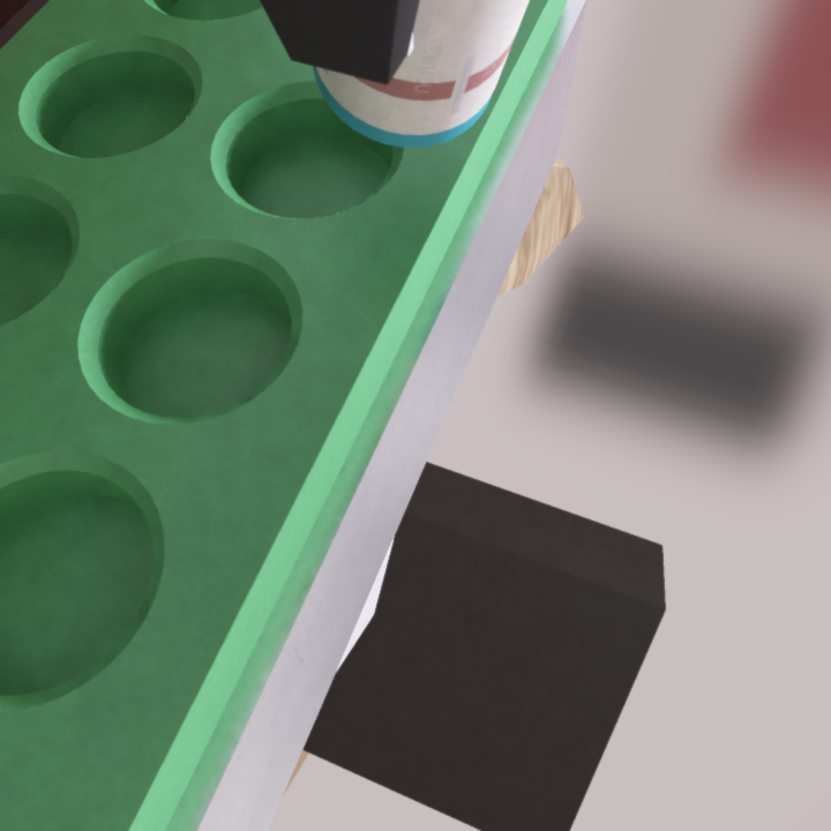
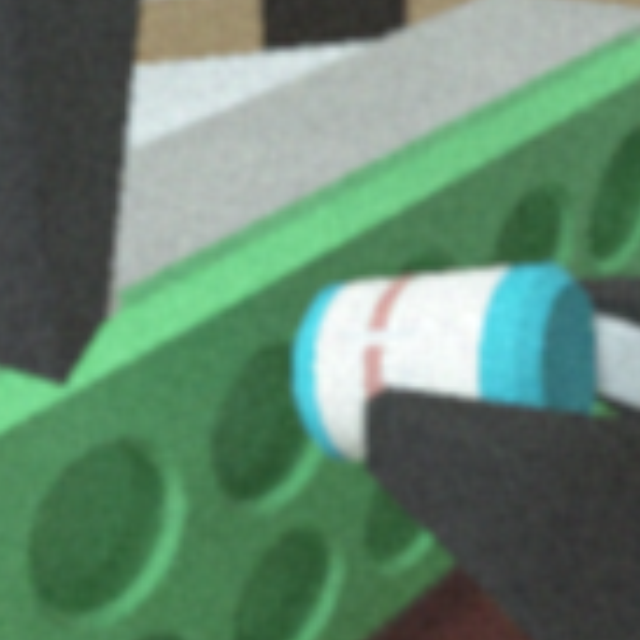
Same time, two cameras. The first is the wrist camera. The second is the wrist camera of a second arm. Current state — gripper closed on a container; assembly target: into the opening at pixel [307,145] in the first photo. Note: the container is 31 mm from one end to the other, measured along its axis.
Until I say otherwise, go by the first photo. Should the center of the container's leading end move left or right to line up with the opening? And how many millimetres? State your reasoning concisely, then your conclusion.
Leading end at (402, 74), opening at (307, 145)
Gap along the axis ≈ 12.6 mm
Pushed straight in, it lands at (407, 159)
Its miss has a component of 97.1 px right
Scale that way ≈ 7.58 px/mm
Offset = 97.1 / 7.58 = 12.8 mm
Final answer: Left, 12.8 mm
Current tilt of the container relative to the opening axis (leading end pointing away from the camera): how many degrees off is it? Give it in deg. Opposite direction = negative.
18
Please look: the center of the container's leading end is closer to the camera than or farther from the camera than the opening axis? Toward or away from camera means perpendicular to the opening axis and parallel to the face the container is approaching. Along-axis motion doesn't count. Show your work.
The first photo: leading end at (402, 74), opening at (307, 145)
The second photo: leading end at (331, 375), opening at (276, 427)
Let g be the gap along the axis, d the offset away from the first photo's camera, and s the offset to the right in the first photo
s ≈ 12.8 mm
In the first photo it looks 5.8 mm out along the axis: 0.75 g + 0.65 d - 0.05 s = 5.8
In the second photo it looks -8.5 mm across the axis (down is positive): 0.94 d - 0.33 s = -8.5
Solving: g = 12.5 mm, d = -4.5 mm
Final answer: Closer
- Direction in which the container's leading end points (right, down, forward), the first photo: [-0.14, 0.19, 0.97]
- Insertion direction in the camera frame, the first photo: [0.03, 0.47, 0.88]
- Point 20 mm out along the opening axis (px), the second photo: (390, 477)
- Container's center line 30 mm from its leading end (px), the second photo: (565, 364)
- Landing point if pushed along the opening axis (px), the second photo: (257, 345)
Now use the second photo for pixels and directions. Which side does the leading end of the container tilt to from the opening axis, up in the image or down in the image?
Down
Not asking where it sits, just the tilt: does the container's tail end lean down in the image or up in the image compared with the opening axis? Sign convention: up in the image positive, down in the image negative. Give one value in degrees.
20
